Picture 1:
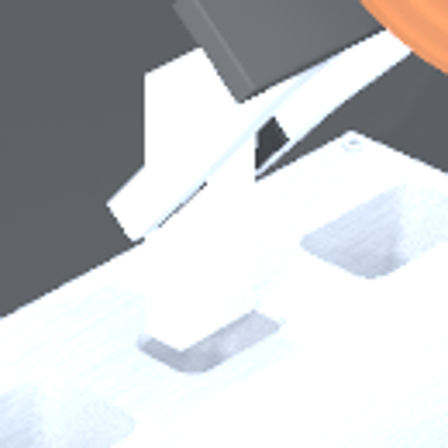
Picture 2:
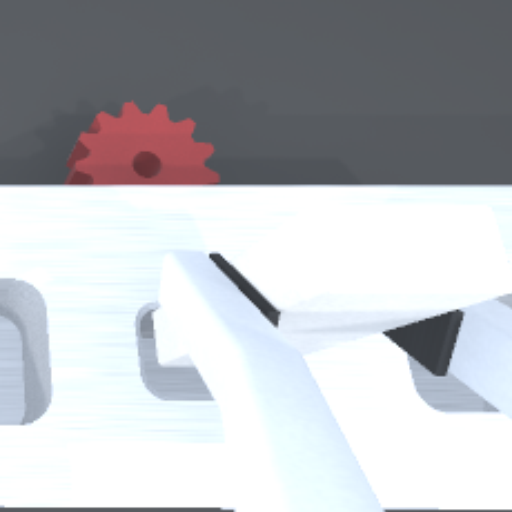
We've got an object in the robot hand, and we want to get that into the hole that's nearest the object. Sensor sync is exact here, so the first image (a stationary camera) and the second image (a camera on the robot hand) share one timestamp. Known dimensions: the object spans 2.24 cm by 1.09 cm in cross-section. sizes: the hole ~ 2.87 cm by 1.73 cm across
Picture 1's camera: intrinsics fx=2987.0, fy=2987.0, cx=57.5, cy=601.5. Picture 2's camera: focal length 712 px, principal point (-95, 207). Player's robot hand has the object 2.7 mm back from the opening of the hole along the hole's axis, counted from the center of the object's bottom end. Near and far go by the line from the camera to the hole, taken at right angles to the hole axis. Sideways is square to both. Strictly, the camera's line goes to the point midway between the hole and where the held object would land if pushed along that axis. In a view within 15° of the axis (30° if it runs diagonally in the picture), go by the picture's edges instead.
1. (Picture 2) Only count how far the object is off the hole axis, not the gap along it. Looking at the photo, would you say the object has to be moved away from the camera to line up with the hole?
Yes
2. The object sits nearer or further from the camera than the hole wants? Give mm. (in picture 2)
Nearer, 0.9 mm.
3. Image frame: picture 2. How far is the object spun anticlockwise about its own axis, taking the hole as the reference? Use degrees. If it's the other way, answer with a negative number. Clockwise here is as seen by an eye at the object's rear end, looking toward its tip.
0
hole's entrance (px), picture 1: (211, 331)
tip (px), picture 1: (199, 321)
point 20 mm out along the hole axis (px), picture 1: (211, 250)
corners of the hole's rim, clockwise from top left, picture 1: (134, 342), (228, 290), (286, 320), (193, 374)
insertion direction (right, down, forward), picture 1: [0.02, 0.79, 0.62]
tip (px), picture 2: (211, 338)
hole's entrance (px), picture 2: (216, 349)
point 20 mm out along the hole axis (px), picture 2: (262, 330)
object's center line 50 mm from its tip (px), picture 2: (359, 270)
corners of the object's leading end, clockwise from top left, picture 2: (151, 310), (263, 311), (272, 366), (158, 365)
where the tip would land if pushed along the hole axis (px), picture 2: (206, 340)
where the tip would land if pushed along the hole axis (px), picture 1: (198, 331)
